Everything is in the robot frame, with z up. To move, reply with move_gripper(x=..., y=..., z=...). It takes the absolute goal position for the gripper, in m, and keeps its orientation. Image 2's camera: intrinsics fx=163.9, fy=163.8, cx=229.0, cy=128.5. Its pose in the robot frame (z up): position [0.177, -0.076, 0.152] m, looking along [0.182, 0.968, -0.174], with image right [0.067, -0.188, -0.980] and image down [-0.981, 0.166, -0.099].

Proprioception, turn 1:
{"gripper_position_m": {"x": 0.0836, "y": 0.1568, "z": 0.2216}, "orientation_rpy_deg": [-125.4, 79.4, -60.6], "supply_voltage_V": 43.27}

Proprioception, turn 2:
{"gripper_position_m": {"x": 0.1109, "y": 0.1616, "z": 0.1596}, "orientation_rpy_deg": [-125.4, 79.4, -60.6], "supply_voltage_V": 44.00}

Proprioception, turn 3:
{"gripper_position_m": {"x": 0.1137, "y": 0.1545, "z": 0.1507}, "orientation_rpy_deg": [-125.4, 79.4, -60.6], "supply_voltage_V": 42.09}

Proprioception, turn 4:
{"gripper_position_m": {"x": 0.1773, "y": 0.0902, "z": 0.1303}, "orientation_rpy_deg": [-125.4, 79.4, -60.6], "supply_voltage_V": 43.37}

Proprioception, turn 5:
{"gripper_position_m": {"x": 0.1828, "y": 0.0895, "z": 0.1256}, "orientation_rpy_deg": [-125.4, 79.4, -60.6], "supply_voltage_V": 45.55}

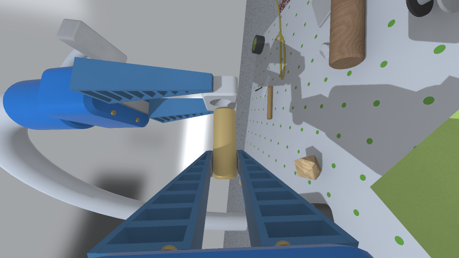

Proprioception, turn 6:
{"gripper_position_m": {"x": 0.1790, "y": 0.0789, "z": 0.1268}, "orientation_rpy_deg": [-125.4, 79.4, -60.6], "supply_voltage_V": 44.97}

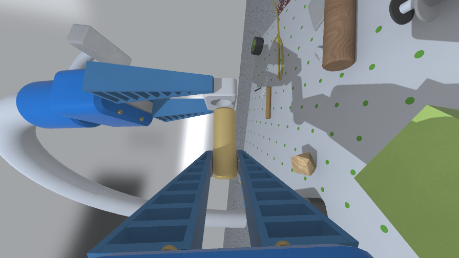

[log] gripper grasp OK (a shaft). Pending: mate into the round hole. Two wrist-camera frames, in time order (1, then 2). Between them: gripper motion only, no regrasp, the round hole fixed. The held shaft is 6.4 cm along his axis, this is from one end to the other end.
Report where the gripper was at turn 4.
{"x": 0.1773, "y": 0.0902, "z": 0.1303}
